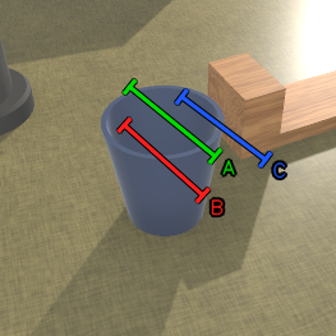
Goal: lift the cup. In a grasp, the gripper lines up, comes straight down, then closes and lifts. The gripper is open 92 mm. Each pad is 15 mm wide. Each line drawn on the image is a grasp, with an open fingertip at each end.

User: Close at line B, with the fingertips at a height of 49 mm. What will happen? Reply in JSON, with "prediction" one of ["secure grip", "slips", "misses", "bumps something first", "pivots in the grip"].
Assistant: {"prediction": "secure grip"}
